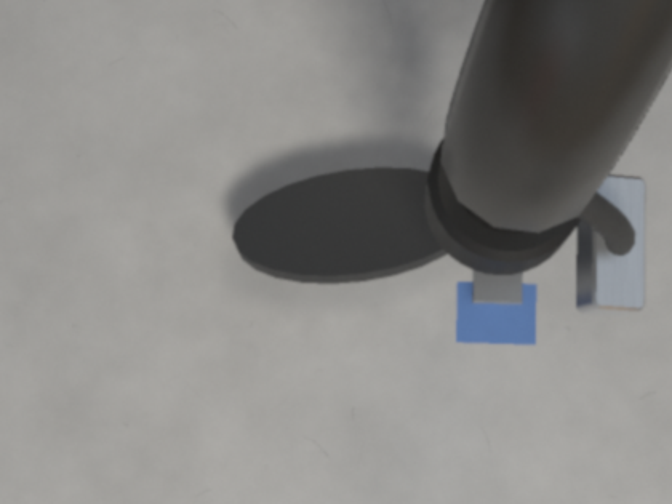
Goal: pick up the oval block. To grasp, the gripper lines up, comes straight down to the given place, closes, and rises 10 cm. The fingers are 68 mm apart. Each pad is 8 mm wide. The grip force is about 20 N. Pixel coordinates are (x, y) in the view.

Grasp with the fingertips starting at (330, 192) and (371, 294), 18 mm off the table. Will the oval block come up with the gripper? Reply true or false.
false
